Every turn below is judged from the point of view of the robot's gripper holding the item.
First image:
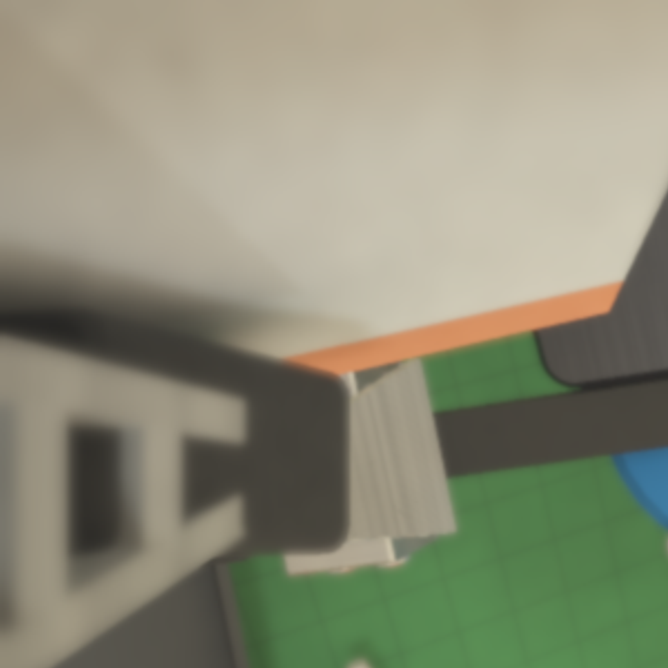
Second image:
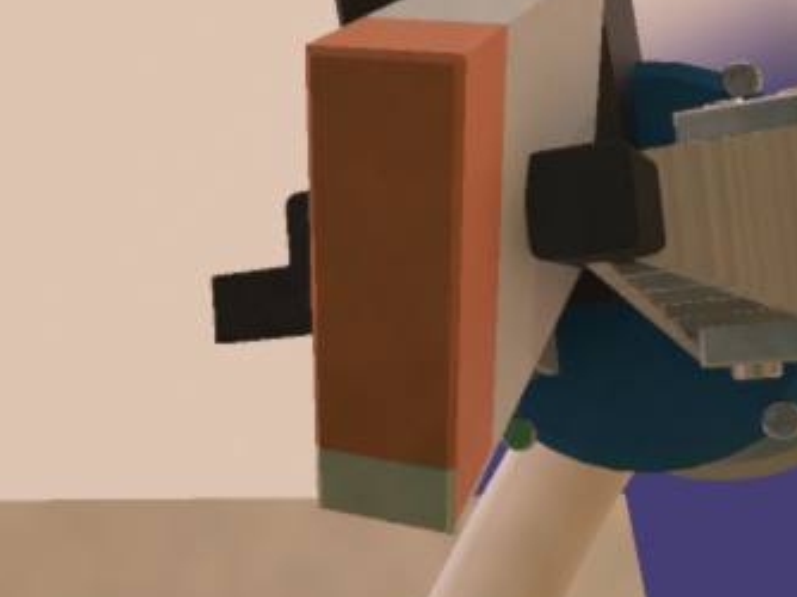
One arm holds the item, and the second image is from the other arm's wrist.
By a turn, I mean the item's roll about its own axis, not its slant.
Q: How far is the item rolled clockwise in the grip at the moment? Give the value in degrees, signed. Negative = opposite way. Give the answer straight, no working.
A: -15
